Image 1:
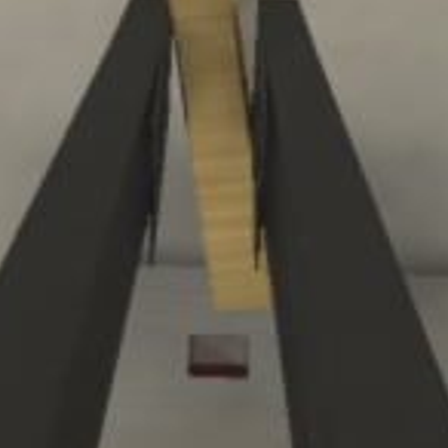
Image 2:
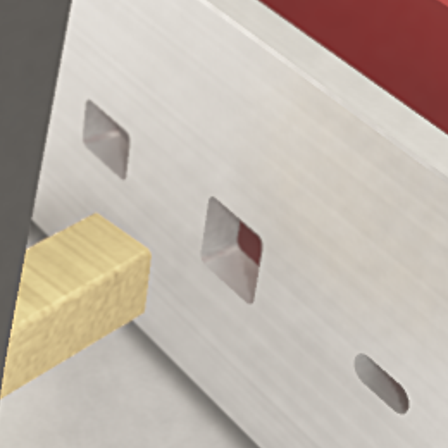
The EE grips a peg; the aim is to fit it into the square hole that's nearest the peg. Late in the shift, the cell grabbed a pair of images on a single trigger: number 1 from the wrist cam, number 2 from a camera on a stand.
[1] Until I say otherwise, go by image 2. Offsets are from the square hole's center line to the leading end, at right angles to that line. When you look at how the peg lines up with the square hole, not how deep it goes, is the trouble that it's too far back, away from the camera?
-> Yes

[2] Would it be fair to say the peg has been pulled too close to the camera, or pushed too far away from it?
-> pushed

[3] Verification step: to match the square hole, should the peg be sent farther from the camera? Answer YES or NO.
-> NO

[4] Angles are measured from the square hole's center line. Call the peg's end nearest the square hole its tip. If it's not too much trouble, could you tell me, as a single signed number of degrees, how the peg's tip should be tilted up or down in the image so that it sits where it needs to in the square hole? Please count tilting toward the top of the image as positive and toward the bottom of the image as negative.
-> -7.1°

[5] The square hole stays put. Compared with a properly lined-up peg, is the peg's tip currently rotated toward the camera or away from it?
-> The tip is rotated 6.0° away from the camera.

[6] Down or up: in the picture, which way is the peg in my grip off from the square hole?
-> up

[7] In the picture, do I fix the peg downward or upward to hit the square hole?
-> Fix it downward in the picture.

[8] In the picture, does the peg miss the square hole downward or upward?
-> It misses upward in the picture.
